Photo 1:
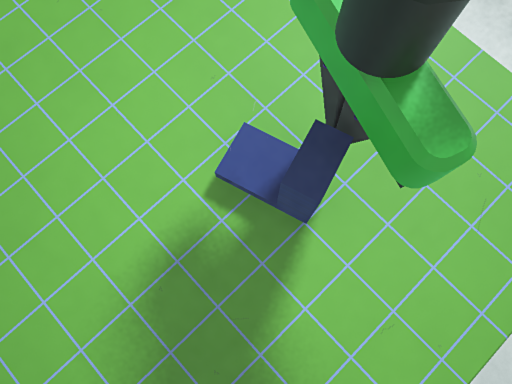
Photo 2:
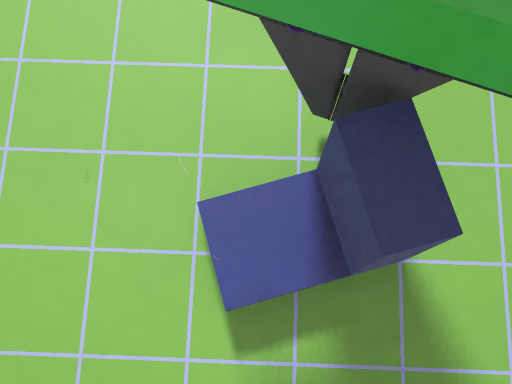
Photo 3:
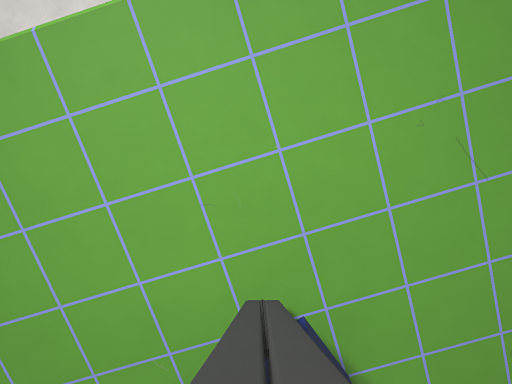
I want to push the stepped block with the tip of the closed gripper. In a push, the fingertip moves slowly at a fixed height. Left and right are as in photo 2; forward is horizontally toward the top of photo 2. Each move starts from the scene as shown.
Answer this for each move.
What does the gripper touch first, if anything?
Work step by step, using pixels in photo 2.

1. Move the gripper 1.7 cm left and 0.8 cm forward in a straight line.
Path of the gripper's tip: (331, 116) to (290, 97)
Height above the table: 0.7 cm to 0.7 cm
Nothing is in the way.
Answer: Nothing

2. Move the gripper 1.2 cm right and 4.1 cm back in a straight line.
Path of the gripper's tip: (331, 116) to (365, 211)
Height above the table: 0.7 cm to 0.7 cm
After 0.4 cm, a finger hits the stepped block at (410, 99).
Answer: The stepped block
